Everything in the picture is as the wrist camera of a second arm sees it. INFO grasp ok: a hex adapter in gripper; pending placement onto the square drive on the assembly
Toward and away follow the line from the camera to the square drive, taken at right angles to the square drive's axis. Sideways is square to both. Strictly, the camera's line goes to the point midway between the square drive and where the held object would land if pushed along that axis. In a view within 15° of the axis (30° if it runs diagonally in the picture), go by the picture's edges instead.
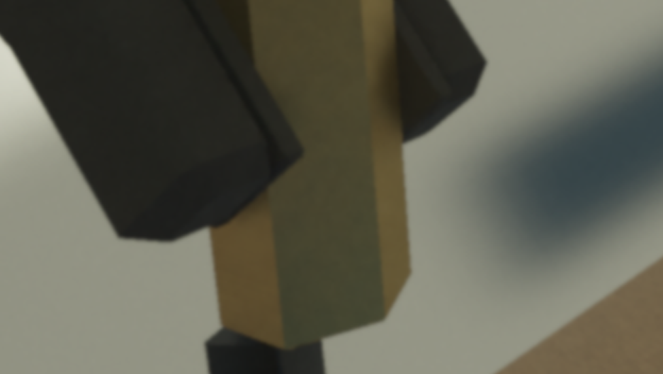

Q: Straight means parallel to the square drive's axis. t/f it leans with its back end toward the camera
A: true
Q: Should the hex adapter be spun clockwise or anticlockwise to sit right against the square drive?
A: anticlockwise
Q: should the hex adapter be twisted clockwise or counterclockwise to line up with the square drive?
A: counterclockwise
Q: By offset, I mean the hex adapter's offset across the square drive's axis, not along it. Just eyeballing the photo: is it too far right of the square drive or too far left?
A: It's too far right.
